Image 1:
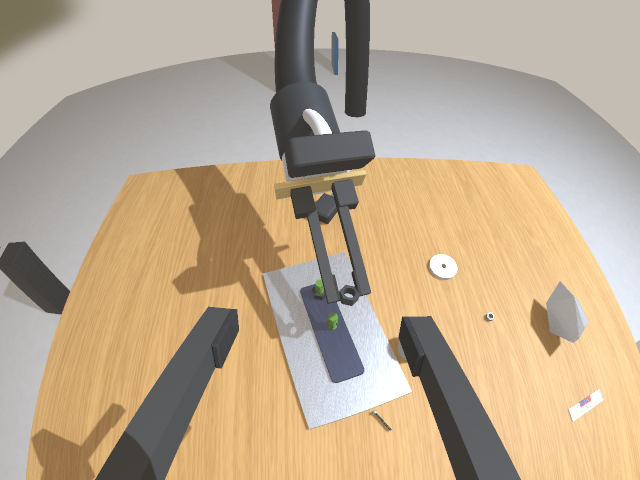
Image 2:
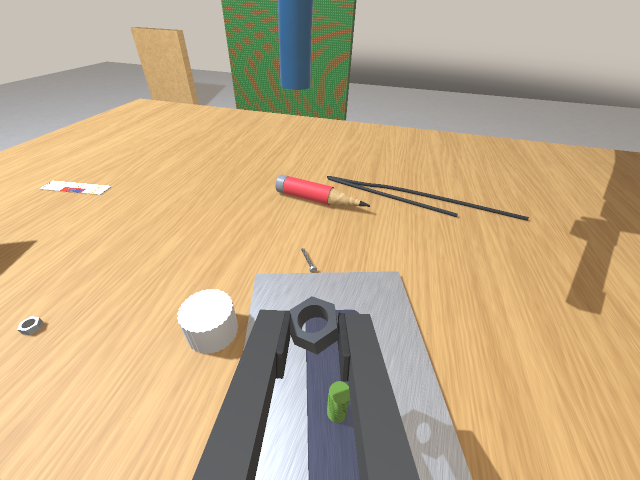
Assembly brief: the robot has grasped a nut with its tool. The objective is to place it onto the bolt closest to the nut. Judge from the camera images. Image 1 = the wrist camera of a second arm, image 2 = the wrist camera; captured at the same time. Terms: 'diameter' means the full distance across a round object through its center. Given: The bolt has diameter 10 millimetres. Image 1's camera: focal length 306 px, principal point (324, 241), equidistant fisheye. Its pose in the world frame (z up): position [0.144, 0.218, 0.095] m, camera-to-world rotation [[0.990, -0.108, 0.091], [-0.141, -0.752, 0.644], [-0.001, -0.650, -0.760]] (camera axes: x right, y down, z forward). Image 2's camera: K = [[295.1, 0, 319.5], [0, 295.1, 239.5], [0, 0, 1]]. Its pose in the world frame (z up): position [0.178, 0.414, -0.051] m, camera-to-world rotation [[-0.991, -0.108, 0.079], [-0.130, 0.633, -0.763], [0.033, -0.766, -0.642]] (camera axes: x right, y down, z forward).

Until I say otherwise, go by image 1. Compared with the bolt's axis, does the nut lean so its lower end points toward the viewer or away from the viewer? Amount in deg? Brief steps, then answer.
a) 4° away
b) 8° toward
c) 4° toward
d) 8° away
If it were straight, the nut would be seen about 30° from end-on
It's seen about 38° from end-on
Its back end leans 38 - 30 = 8° away from the viewer, so its lower end points toward the viewer
So: b
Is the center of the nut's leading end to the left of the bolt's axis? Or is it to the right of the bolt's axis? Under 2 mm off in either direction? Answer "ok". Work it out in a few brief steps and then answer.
Lower end at (347, 298), bolt at (333, 316)
Gap along the axis ≈ 39.8 mm
Pushed straight on, it lands at (345, 317)
Its miss has a component of 12.4 px to the right
Scale that way ≈ 0.99 px/mm
Offset = 12.4 / 0.99 = 12.5 mm
So: Right
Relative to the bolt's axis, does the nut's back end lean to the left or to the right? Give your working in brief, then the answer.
Lower end at (347, 298)
10 mm back along its center line: (350, 291)
If it were straight, that would be at (348, 292)
The difference has a component of 1.4 px to the right
At about 1.14 px/mm, that's 1.4 / 1.14 = 1.2 mm
Its back end leans asin(1.2 / 10) = 7° that way, so its lower end points to the left
So: Right
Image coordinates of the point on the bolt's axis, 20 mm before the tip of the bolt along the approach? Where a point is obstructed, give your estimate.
(333, 307)
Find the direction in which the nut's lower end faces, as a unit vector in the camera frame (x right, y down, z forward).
[-0.13, 0.73, 0.67]
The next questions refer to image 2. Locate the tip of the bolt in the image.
(340, 391)
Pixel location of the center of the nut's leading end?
(316, 330)
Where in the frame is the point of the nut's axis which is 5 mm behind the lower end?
(314, 323)
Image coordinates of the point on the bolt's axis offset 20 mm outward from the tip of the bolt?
(344, 369)
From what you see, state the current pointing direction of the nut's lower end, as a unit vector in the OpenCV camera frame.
[0.13, 0.71, 0.69]
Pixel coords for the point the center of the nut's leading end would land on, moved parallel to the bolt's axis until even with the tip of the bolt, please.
(313, 380)
